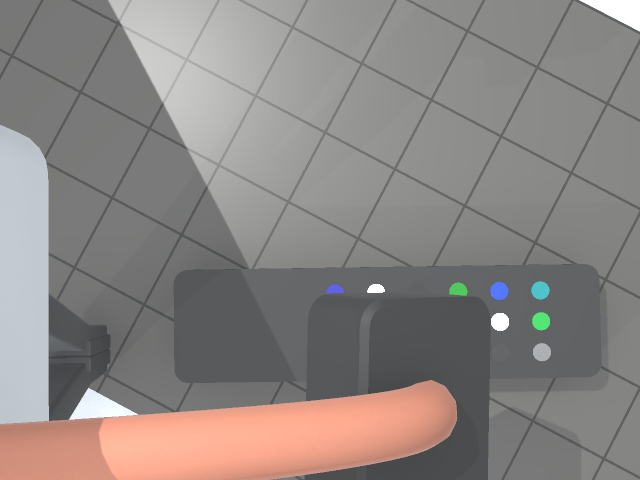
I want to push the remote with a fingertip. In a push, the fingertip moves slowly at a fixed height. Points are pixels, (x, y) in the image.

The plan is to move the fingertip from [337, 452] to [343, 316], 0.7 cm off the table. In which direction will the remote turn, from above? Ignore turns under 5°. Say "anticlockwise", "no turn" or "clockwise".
clockwise
